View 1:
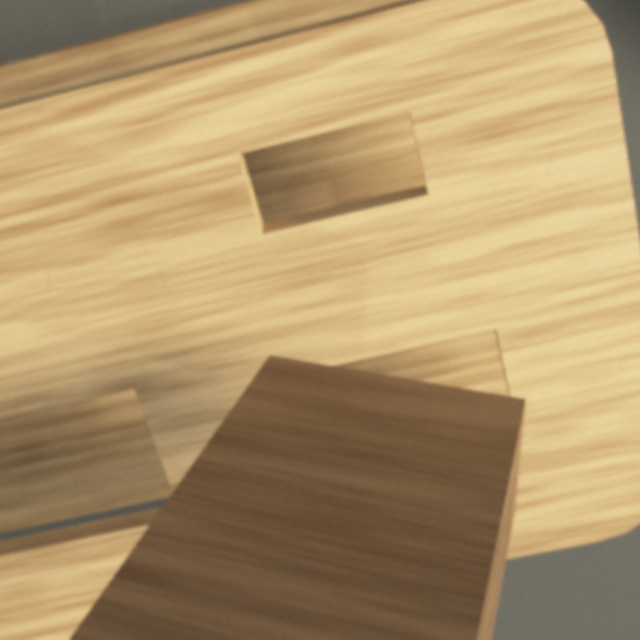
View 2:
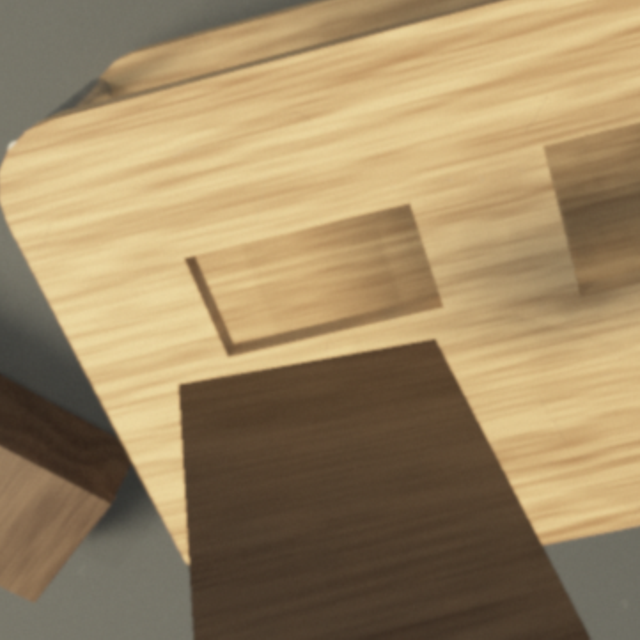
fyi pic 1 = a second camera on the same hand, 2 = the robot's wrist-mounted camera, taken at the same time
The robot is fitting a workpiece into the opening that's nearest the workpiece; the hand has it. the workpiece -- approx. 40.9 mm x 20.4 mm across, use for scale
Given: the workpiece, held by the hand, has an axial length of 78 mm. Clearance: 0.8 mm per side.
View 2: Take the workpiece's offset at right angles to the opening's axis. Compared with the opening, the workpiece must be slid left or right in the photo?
Left
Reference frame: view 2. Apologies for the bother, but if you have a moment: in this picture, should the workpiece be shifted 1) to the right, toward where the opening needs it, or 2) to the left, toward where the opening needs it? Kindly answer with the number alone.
2
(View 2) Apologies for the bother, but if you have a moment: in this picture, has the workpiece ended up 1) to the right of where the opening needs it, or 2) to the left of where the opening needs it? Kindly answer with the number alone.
1
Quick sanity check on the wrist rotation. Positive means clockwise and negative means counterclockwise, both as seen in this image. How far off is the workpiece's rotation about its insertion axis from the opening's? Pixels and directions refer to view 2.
15°
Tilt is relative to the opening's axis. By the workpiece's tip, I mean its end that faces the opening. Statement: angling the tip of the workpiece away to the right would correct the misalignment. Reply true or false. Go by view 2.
true
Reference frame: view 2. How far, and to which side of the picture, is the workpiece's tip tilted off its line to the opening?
17° to the left
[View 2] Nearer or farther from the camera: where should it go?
nearer
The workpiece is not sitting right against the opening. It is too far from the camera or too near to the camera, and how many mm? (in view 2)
Too far from the camera, by 9.5 mm.
